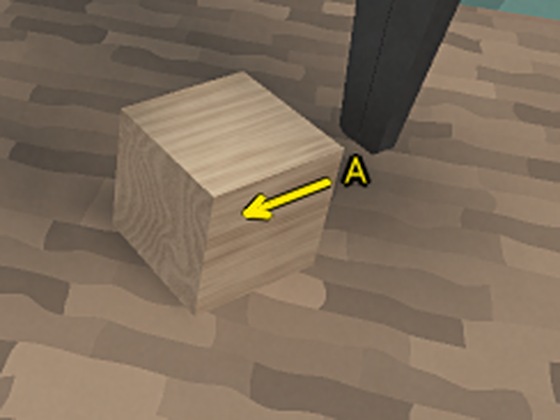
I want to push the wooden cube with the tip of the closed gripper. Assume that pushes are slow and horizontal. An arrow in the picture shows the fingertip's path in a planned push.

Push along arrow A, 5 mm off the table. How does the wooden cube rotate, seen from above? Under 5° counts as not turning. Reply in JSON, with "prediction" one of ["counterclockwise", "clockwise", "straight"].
{"prediction": "straight"}

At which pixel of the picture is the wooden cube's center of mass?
(219, 188)
